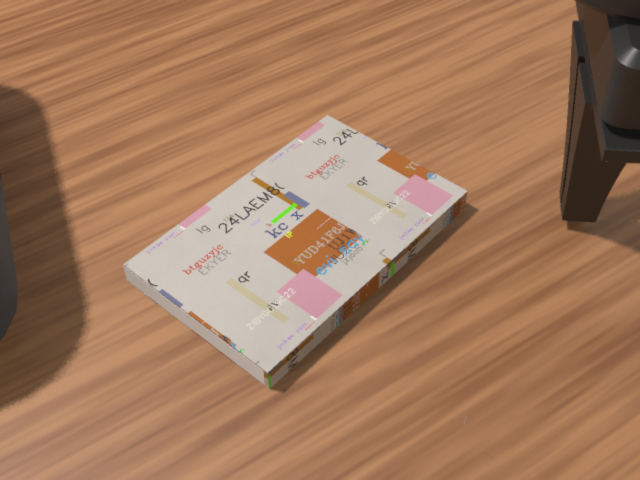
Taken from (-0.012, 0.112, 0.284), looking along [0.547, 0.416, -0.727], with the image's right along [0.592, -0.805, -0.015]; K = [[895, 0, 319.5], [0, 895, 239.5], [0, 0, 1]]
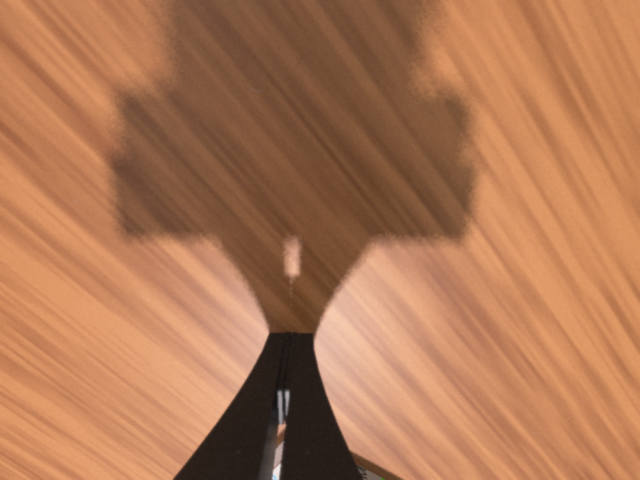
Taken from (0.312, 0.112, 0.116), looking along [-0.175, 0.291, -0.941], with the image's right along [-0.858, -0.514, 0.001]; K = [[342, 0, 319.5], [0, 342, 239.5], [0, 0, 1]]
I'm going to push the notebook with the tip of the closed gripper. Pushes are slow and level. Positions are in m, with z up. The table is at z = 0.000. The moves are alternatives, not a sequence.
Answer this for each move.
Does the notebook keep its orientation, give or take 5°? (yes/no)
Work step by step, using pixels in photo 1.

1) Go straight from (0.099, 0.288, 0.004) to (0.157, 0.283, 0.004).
Center of mass: (301, 235)
Path: (129, 378) to (239, 288)
The line of the push goes through the center of mass.
That leaves almost no lever to turn it.
Answer: yes

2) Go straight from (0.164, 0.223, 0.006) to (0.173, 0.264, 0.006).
Center of mass: (301, 235)
Path: (369, 342) to (299, 281)
Looking along the push, its line passes 0.018 m left of the center of mass.
Pushing on the left turns it clockwise.
Answer: no
